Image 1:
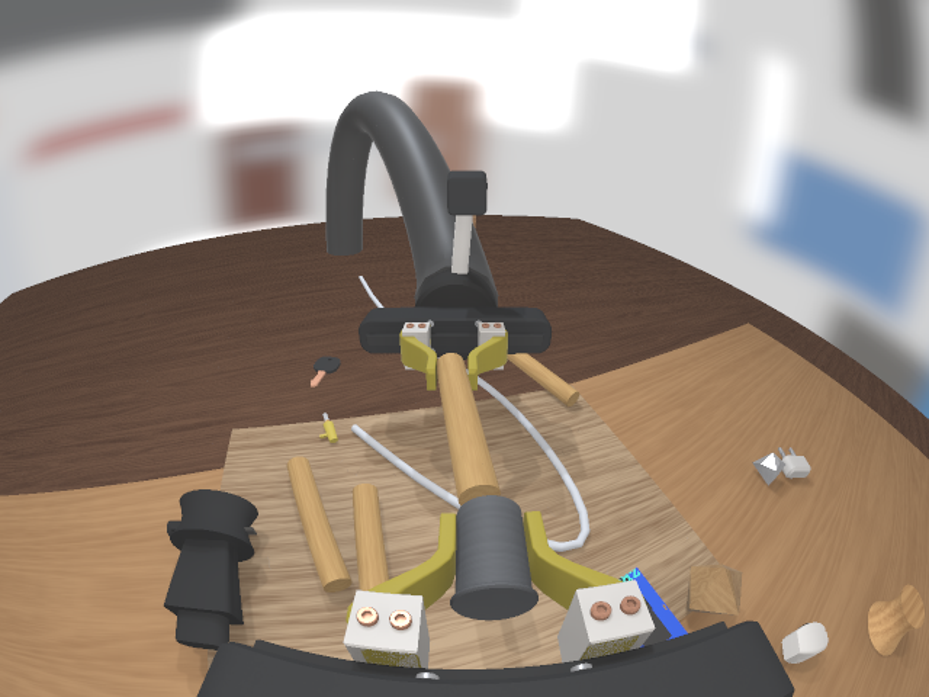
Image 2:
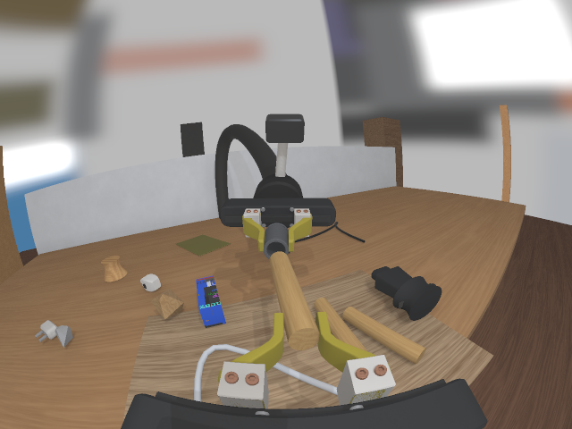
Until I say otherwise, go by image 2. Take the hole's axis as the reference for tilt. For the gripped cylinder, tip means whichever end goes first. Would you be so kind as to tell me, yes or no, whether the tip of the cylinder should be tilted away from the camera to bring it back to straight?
No
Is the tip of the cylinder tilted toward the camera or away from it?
away
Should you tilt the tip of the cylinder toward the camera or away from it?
toward
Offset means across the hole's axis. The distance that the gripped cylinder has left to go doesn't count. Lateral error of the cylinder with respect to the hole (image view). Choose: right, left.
Right
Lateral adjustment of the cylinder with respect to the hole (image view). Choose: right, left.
Left
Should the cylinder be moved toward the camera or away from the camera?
toward the camera
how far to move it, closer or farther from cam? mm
closer, 3 mm
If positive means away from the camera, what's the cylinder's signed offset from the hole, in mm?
+3 mm
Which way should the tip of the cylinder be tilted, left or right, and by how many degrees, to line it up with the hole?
Right, 8 degrees
